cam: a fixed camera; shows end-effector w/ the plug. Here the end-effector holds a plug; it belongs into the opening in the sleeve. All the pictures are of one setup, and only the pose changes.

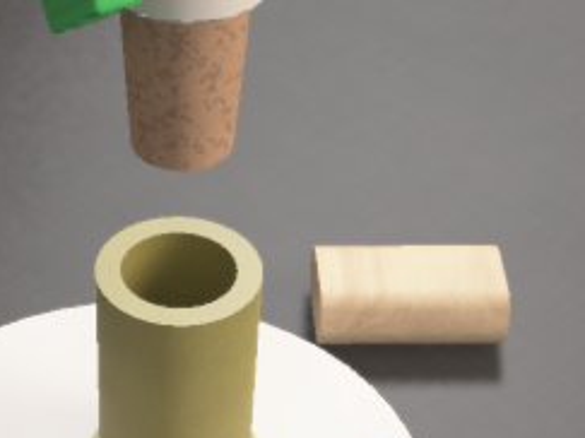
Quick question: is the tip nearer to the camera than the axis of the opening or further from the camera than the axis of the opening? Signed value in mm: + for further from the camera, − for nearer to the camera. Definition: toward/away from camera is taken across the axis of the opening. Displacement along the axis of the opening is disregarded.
0
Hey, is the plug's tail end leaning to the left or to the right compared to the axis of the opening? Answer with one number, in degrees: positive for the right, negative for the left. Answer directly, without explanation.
0
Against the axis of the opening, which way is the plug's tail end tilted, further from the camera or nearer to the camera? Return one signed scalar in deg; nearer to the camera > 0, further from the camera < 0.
0
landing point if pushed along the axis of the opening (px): (178, 269)

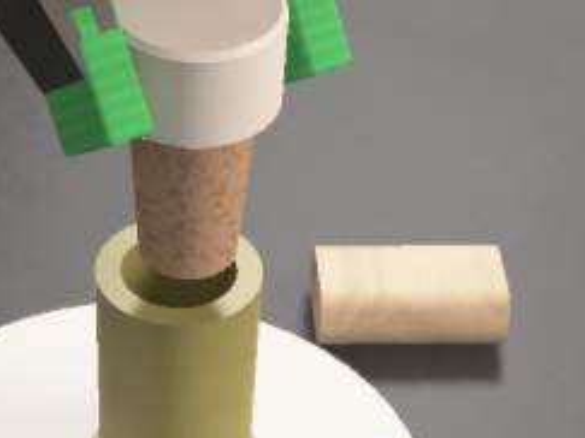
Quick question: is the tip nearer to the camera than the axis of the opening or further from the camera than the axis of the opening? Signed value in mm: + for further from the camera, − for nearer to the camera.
-4
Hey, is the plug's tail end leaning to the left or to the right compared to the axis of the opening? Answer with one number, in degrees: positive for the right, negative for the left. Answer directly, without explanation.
0
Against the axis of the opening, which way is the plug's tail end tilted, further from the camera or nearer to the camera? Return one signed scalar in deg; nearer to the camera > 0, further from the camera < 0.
1
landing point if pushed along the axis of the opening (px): (186, 287)
